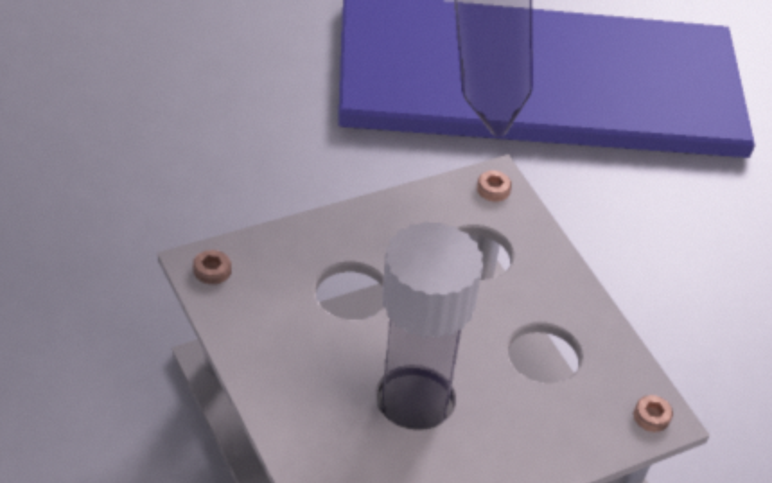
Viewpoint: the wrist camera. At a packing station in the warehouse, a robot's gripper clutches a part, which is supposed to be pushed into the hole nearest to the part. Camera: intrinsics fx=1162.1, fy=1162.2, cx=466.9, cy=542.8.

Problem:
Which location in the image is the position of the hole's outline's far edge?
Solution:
[482, 226]
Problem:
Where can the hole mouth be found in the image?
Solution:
[477, 251]
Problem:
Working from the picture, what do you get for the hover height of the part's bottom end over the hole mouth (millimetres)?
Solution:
19.2
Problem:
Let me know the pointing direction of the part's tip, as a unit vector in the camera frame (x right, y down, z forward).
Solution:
[0.06, 0.35, 0.94]
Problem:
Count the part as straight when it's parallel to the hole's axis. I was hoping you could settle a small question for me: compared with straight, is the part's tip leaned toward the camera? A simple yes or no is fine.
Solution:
No
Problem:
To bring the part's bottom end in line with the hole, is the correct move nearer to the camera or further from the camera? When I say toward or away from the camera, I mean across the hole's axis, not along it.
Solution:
Nearer
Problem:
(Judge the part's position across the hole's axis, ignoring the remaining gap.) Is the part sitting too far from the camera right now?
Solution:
Yes
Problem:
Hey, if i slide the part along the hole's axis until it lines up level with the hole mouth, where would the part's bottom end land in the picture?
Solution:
[479, 241]
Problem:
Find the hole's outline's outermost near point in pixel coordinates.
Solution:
[473, 277]
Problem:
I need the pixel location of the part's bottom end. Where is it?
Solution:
[499, 129]
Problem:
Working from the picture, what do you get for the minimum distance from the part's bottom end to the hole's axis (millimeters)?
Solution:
1.9
